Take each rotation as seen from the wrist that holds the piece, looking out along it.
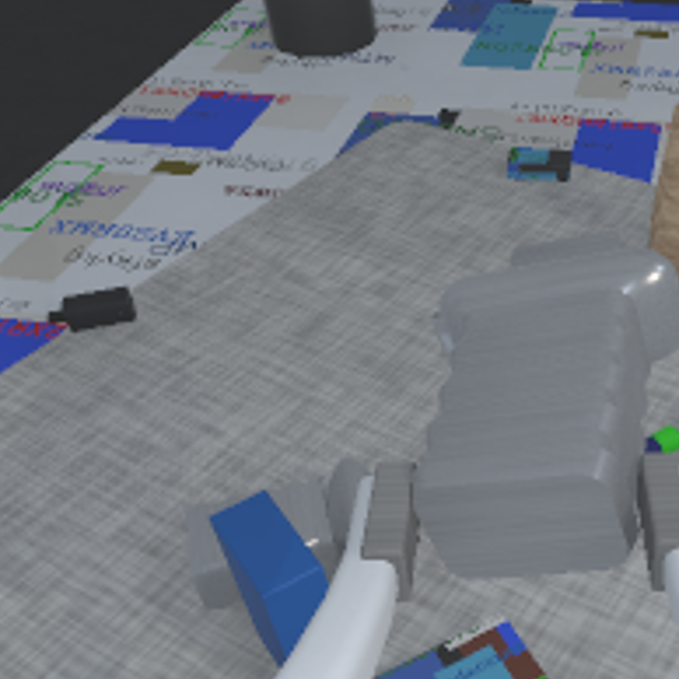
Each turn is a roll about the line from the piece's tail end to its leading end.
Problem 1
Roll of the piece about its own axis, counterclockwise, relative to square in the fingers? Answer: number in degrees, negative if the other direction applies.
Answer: 15
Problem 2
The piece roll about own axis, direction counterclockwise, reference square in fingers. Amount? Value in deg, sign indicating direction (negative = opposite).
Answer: 15
